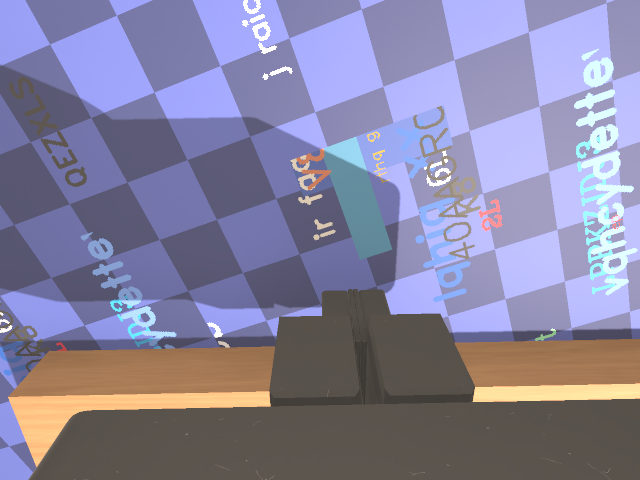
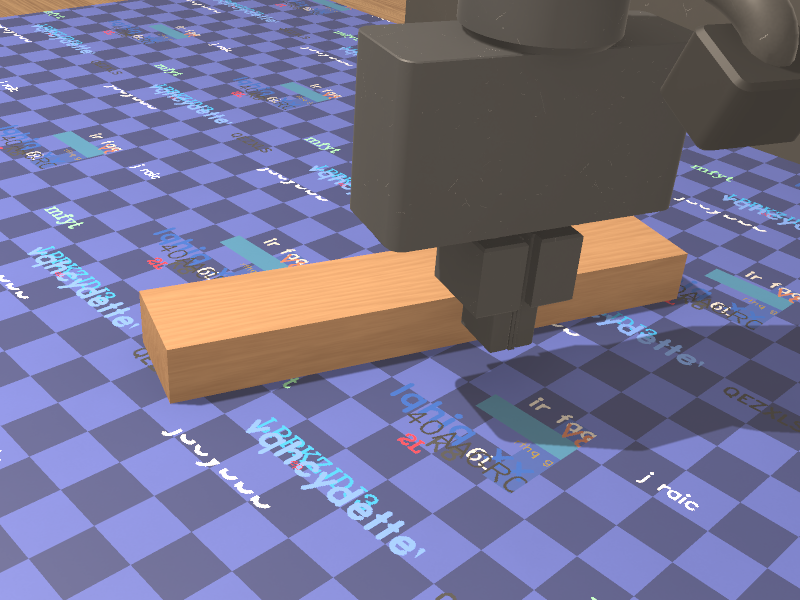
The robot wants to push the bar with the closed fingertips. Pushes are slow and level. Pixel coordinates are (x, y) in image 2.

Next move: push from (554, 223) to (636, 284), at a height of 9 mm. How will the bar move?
It slides, and turns clockwise by about 20° (seen from above).
